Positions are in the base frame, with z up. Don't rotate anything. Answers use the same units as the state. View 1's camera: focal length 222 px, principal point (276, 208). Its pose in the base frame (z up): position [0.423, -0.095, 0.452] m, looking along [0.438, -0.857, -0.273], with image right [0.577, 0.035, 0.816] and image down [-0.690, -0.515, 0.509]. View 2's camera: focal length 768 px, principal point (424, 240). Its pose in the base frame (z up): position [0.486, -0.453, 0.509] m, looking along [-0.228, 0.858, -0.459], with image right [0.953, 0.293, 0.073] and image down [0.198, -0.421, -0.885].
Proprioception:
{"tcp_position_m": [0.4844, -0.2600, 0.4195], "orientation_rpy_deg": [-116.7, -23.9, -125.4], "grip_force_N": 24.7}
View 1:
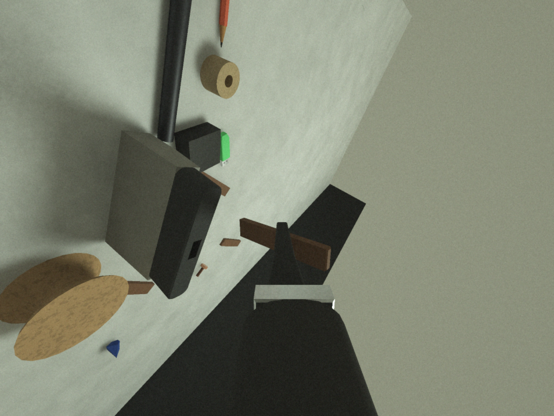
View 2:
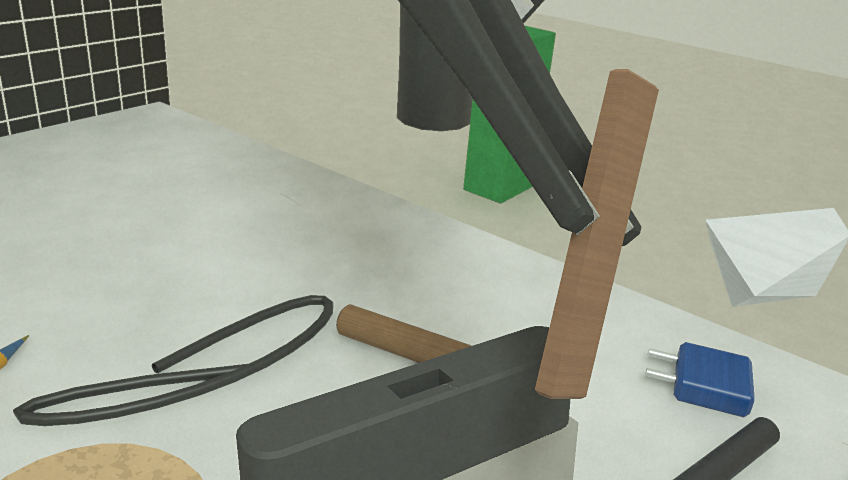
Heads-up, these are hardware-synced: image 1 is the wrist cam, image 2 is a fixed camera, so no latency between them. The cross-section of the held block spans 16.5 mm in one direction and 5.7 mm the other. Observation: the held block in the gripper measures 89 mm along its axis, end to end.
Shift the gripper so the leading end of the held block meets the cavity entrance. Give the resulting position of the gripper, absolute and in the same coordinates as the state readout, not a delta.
[0.4429, -0.2515, 0.4054]
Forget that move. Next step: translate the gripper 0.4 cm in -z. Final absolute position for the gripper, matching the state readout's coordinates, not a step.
[0.4844, -0.2600, 0.4155]
